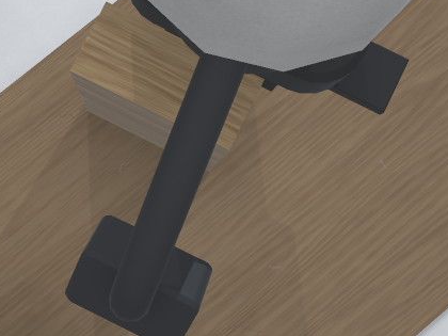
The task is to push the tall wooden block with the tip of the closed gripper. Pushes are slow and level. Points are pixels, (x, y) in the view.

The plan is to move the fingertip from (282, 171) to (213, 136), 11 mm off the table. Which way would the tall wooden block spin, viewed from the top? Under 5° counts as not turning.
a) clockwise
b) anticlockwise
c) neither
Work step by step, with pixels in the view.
In the view, it goes mostly left.
The center of mass is at (164, 97). Projected to the push's height, it's at (162, 110).
The push's line passes through the center of mass.
Pushing left, through the center of mass, slides it with almost no turn.
Answer: c
